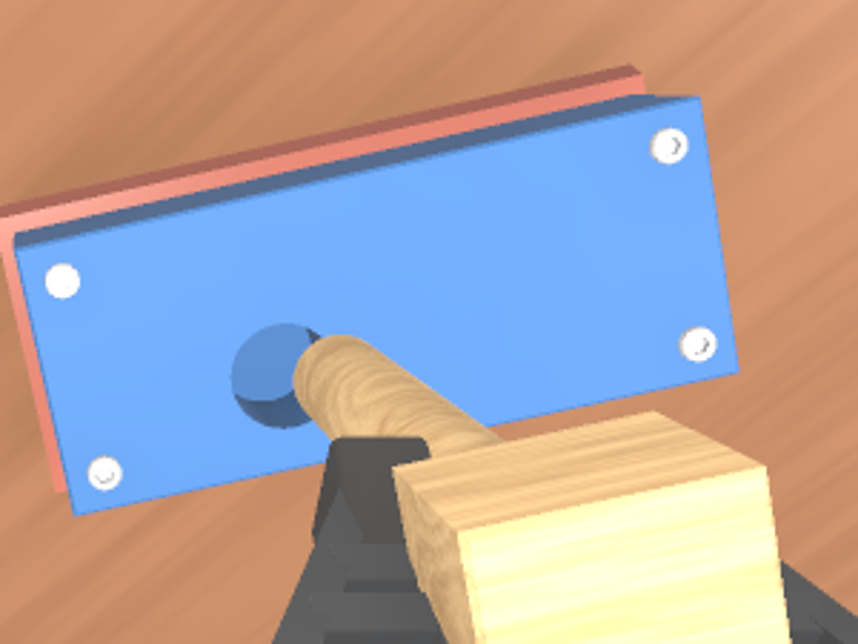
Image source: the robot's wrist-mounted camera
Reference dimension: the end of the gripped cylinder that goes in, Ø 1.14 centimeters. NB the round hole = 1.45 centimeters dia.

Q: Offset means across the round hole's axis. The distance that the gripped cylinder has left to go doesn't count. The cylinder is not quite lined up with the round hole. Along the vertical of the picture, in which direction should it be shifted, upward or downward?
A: Downward
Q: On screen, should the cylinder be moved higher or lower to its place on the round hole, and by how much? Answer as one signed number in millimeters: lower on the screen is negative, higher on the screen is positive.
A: -2.9 mm
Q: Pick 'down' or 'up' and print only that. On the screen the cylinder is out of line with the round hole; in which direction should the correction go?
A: down
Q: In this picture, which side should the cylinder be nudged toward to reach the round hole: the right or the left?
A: It should be nudged toward the left.
